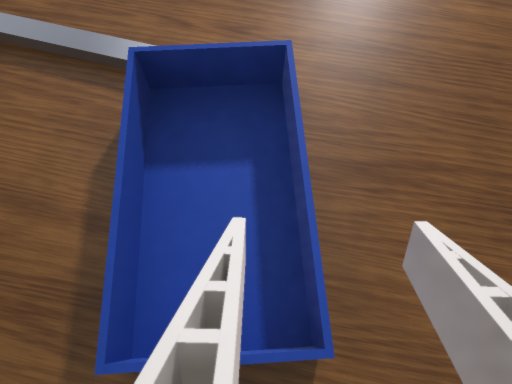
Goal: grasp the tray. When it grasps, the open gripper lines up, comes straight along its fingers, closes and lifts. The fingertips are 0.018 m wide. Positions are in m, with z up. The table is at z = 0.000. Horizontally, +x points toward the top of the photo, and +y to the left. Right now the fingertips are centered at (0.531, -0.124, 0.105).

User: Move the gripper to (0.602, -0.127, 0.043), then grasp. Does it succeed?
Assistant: Yes
